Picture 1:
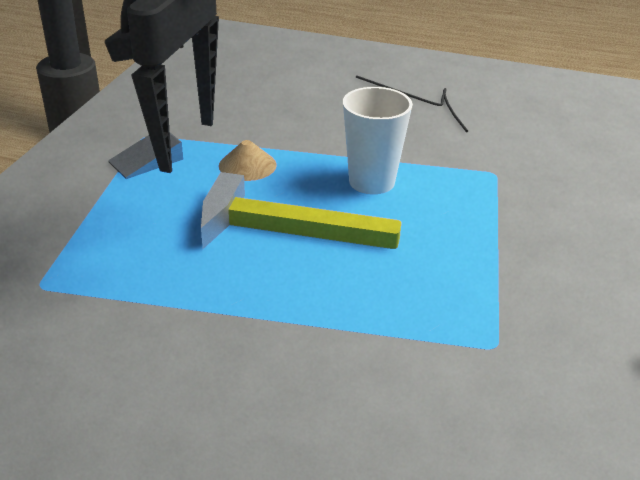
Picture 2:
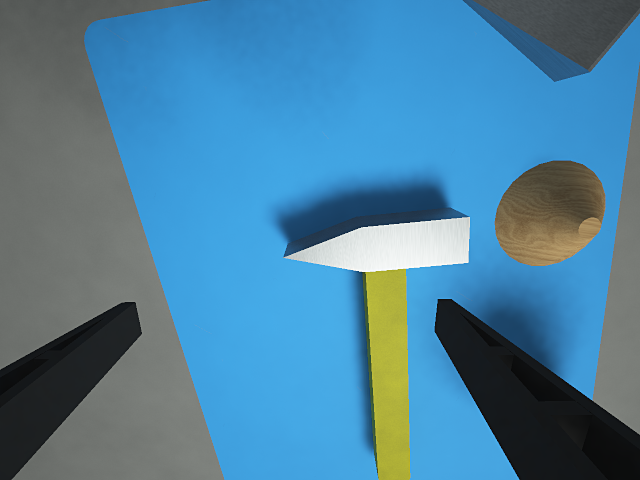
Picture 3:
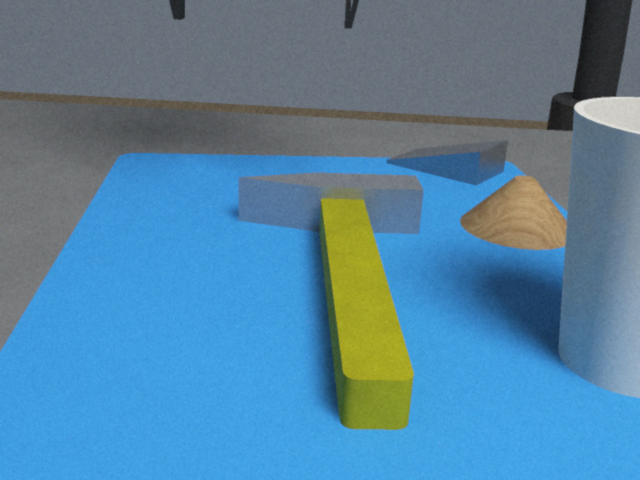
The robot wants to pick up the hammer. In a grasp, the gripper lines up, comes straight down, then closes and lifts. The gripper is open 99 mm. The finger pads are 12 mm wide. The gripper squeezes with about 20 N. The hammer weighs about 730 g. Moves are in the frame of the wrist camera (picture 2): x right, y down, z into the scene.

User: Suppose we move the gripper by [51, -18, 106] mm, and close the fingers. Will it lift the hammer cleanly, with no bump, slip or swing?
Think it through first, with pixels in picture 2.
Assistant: Open fingertips: [305, 251] and [452, 249]
Their height above the table: 18 mm
Way in: a finger hits the hammer at [465, 263].
Answer: No

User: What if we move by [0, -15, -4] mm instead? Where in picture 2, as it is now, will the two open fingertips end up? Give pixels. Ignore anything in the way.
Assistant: [132, 273] and [440, 270]

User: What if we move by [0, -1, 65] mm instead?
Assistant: [209, 285] and [390, 283]

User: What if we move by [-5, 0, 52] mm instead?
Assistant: [189, 291] and [385, 289]

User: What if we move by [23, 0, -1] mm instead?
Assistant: [206, 319] and [507, 316]

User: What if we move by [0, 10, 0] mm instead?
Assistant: [138, 346] and [435, 344]

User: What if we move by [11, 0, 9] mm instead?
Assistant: [182, 311] and [456, 309]
